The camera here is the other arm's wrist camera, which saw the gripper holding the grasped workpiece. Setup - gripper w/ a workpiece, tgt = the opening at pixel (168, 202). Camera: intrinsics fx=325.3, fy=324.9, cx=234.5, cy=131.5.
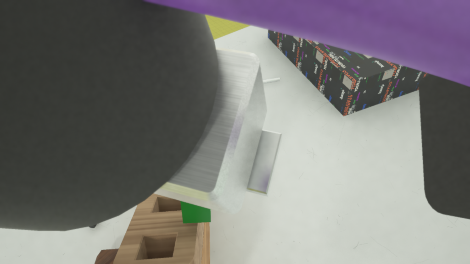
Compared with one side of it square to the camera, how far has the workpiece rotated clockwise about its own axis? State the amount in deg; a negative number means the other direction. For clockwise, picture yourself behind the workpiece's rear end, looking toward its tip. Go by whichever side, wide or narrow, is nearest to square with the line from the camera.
5

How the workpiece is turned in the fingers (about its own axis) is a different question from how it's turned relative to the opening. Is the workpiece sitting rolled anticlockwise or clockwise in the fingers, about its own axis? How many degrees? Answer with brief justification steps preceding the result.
Across its tip, its midline runs from (184, 213) to (210, 212)
Square in the fingers, that would run from (185, 209) to (209, 215)
So it's rolled about 22° anticlockwise
Final answer: Anticlockwise, 22 deg

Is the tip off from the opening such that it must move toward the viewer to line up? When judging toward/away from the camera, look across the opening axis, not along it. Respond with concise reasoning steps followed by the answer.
Tip at (197, 212), opening at (168, 202)
Gap along the axis ≈ 5.7 mm
Pushed straight in, it lands at (198, 220)
Its miss has a component of 23.0 px toward the viewer
Scale that way ≈ 0.85 px/mm
Offset = 23.0 / 0.85 = 27.1 mm
Final answer: No

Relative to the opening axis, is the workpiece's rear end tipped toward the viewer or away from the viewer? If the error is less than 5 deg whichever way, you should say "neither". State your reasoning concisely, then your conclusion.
If it were straight, the workpiece would be seen about 56° from end-on
It's seen about 43° from end-on
Its rear end leans 56 - 43 = 13° toward the viewer, so its tip points away from the viewer
Final answer: Toward
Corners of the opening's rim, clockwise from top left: (156, 196), (184, 194), (181, 209), (151, 212)
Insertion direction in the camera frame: [0.06, 0.93, 0.35]
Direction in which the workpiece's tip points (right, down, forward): [-0.01, 0.84, 0.55]
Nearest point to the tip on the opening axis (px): (167, 195)
